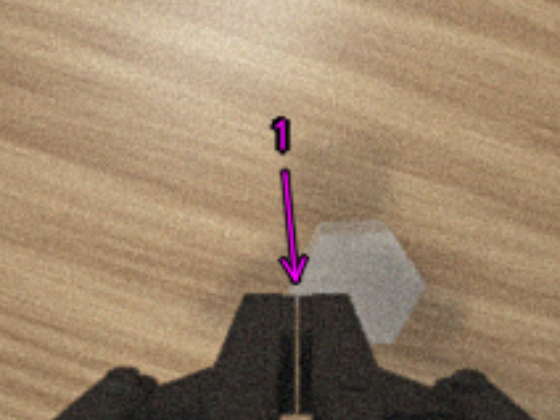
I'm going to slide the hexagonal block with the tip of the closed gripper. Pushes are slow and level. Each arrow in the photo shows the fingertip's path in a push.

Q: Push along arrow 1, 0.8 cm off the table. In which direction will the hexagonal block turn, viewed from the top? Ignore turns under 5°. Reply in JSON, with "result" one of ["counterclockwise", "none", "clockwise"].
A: {"result": "counterclockwise"}

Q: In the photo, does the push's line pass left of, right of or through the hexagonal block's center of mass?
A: Left of it

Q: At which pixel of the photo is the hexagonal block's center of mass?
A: [355, 282]

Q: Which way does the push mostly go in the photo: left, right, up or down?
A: down

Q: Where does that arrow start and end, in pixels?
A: From [285, 171] to [295, 279]
